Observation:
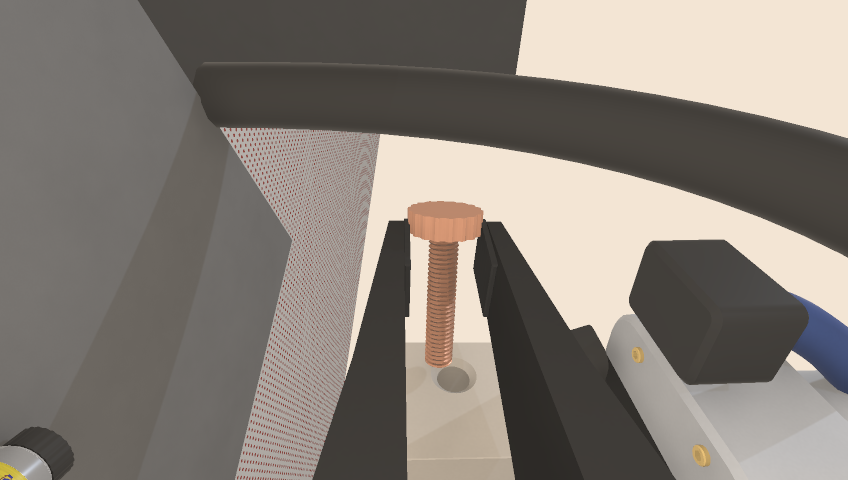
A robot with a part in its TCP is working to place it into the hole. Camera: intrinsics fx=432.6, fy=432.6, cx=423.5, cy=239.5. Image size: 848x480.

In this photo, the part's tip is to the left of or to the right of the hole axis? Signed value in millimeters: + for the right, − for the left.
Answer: -4.7
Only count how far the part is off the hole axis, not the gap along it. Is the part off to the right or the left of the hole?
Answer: It's off to the left.
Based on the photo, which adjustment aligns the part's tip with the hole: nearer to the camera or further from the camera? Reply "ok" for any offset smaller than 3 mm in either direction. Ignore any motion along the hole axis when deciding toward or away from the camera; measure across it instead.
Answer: ok
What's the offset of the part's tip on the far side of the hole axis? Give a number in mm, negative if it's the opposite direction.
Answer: 1.8
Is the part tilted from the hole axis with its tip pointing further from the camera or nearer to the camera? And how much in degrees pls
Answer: nearer, 13°
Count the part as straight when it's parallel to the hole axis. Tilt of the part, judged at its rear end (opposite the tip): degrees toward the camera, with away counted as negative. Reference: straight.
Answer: -13°
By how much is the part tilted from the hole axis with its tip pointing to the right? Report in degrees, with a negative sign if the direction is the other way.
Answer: 2
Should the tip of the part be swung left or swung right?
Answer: It should be swung left.
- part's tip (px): (438, 360)
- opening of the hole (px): (453, 374)
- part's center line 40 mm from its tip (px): (444, 225)
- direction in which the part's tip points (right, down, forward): [-0.03, 0.95, 0.30]
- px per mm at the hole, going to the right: 3.5
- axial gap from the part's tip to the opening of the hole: 3.0 mm
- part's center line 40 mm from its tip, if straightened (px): (447, 240)
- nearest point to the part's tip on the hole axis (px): (454, 367)
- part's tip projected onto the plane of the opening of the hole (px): (437, 367)
